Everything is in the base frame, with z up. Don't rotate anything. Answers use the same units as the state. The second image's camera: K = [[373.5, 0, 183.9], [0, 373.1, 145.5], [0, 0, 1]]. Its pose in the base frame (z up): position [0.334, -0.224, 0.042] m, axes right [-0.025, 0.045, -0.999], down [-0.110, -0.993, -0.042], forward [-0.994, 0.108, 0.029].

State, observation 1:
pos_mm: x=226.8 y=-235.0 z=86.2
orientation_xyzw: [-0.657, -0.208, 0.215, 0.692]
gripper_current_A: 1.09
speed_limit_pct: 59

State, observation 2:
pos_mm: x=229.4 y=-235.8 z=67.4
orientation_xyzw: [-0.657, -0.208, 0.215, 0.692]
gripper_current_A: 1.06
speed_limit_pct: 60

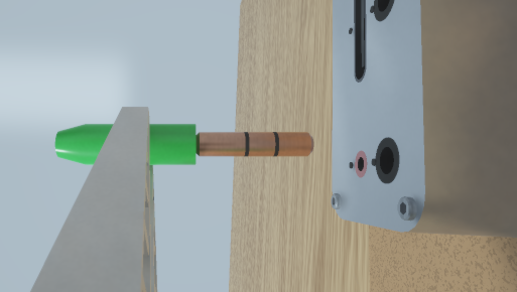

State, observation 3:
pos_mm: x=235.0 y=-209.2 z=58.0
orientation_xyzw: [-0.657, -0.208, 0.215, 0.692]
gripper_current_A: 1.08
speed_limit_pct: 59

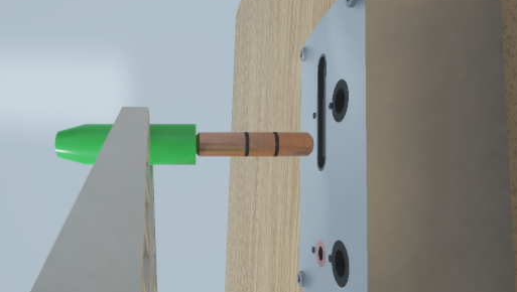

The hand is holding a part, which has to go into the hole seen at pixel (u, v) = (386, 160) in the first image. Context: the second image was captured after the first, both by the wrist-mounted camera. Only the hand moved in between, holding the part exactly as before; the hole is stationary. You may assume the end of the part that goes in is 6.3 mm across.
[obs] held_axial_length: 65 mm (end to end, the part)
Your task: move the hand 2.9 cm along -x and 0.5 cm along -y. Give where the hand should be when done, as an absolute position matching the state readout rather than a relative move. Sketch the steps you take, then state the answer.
Now at x=235.0 y=-209.2 z=58.0
Move by x=-29.0 y=-5.0 z=0.0
x: 235.0 - 29.0 = 206.0
y: -209.2 - 5.0 = -214.2
z: 58.0 + 0.0 = 58.0
Answer: x=206.0 y=-214.2 z=58.0
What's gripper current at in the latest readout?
1.08 A
